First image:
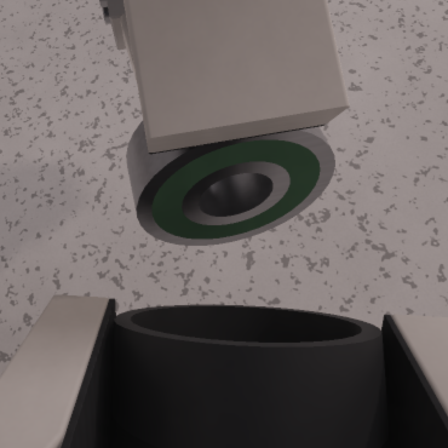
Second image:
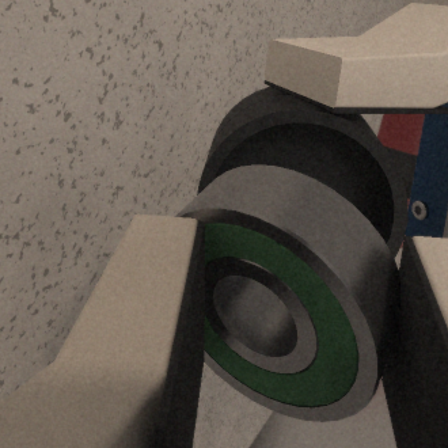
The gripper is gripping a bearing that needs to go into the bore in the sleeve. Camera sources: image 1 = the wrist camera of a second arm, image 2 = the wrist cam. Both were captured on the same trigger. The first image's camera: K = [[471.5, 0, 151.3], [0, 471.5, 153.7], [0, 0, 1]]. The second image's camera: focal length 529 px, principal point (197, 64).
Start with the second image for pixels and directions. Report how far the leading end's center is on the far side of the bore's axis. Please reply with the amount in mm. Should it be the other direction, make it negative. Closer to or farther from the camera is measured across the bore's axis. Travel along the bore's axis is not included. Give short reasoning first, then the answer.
The second image: leading end at (288, 264), bore at (299, 211)
The first image: leading end at (235, 196), bore at (241, 320)
Let g be the gap along the axis, d the offset away from the second image's camera, and s the offset to the right in the second image
s ≈ -2.6 mm
In the second image it looks 7.1 mm out along the axis: 0.42 g + 0.91 d + 0.03 s = 7.1
In the first image it looks 18.3 mm out along the axis: 0.99 g - 0.04 d - 0.13 s = 18.3
Solving: g = 18.1 mm, d = -0.5 mm
Final answer: -0.5

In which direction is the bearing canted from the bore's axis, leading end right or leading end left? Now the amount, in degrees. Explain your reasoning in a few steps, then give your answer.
Leading end at (288, 264)
10 mm back along its center line: (255, 313)
If it were straight, that would be at (292, 308)
The difference has a component of 37.9 px left
At about 8.03 px/mm, that's 37.9 / 8.03 = 4.7 mm
Its back end leans asin(4.7 / 10) = 28° that way, so its leading end points right
Final answer: Right, 28°

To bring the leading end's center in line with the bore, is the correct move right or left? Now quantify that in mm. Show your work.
Leading end at (288, 264), bore at (299, 211)
Gap along the axis ≈ 18.1 mm
Pushed straight in, it lands at (284, 210)
Its miss has a component of 15.3 px left
Scale that way ≈ 5.79 px/mm
Offset = 15.3 / 5.79 = 2.6 mm
Final answer: Right, 2.6 mm

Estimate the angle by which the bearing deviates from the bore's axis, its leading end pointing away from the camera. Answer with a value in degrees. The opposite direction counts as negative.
-9
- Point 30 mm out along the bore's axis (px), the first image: (237, 117)
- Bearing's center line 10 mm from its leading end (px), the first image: (218, 147)
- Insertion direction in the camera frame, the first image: [-0.02, 0.98, -0.19]
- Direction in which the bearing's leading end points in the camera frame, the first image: [0.19, 0.77, -0.61]
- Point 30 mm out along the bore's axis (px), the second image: (315, 319)
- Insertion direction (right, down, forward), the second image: [0.13, -0.16, 0.98]
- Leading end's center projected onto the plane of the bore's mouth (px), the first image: (237, 317)

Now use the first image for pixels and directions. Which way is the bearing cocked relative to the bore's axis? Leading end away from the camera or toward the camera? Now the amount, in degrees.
Toward, 25°

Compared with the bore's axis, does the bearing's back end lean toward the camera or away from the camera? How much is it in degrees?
Away, 25°
